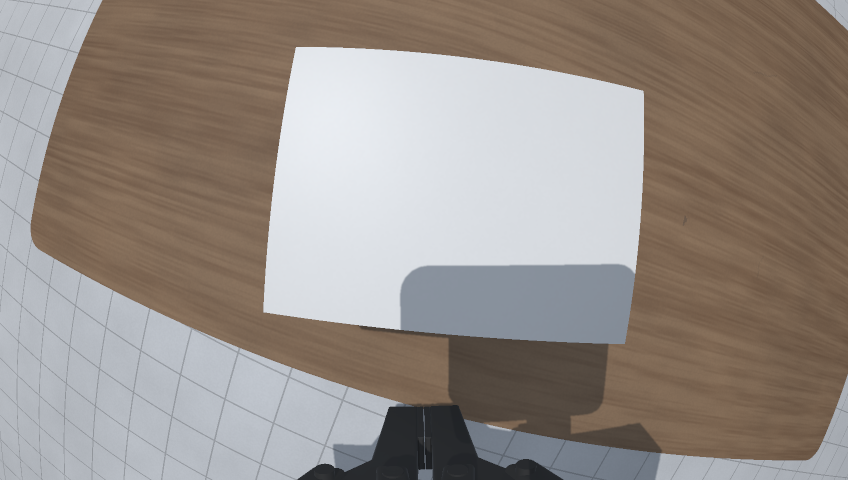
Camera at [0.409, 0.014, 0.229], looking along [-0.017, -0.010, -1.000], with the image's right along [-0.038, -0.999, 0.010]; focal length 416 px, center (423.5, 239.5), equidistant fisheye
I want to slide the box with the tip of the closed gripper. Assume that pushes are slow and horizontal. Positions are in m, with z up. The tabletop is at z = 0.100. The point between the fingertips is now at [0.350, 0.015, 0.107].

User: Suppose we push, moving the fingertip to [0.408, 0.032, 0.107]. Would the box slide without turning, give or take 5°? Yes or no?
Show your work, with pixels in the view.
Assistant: The push goes from [424, 421] to [357, 236].
In the view, it goes mostly up.
The center of mass is at [453, 202]. Projected to the push's height, it's at [448, 207].
The push's line passes left of the center of mass.
Pushing up, left of the center of mass, turns it clockwise.
Answer: No
